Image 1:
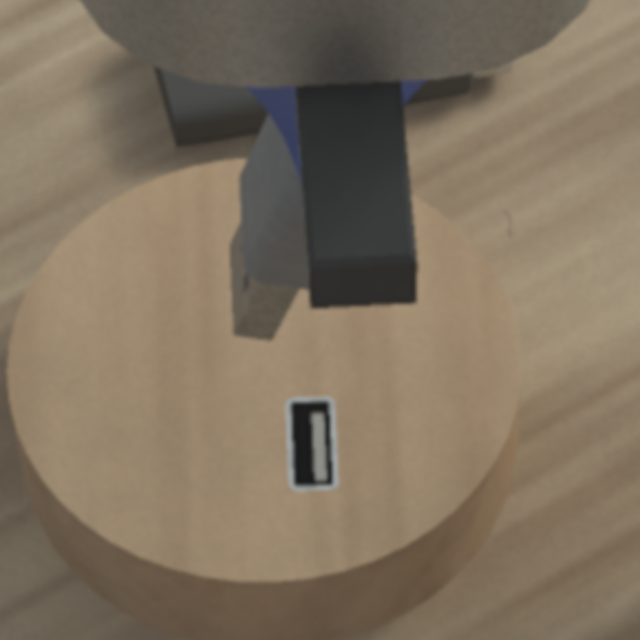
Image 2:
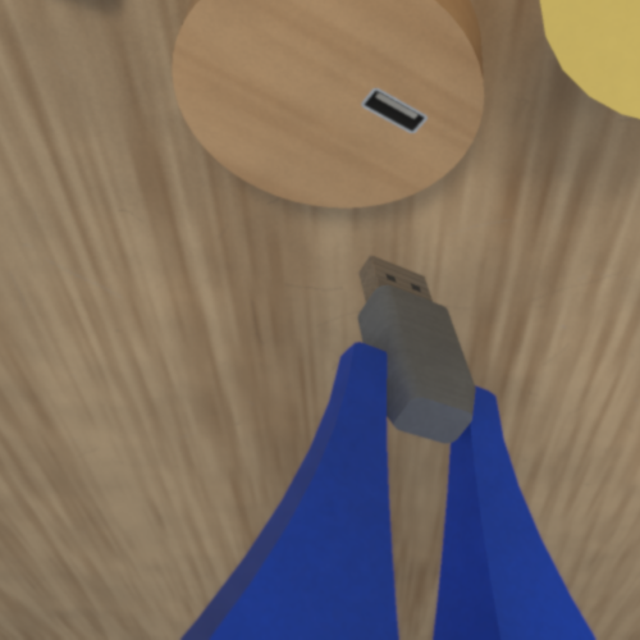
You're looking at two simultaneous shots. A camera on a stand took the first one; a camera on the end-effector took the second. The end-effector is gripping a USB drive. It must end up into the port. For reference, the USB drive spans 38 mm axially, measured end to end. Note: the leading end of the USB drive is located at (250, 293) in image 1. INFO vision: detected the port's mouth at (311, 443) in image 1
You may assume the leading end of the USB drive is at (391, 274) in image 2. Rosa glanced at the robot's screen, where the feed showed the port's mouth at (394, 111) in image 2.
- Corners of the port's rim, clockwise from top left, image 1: (290, 402), (329, 400), (333, 485), (293, 487)
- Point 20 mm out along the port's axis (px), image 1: (308, 346)
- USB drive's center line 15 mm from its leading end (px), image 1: (290, 214)
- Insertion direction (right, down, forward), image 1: [-0.02, 0.45, 0.89]
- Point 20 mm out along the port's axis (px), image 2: (390, 177)
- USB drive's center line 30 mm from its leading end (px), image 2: (423, 384)
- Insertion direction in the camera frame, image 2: [0.00, -0.75, 0.66]
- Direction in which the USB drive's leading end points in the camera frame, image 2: [-0.22, -0.56, 0.80]
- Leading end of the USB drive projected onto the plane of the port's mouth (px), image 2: (399, 140)
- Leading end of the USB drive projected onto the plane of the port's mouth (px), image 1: (262, 481)

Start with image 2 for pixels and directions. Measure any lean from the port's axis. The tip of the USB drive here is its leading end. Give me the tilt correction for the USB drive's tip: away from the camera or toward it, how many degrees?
Toward the camera, 15°

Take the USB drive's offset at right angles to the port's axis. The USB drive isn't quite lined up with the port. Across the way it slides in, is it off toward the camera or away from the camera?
away

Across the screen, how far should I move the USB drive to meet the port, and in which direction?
1.4 mm to the left

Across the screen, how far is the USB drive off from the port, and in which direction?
1.4 mm to the right

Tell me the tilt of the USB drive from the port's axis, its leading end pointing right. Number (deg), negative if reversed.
-11

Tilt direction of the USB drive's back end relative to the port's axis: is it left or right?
Right
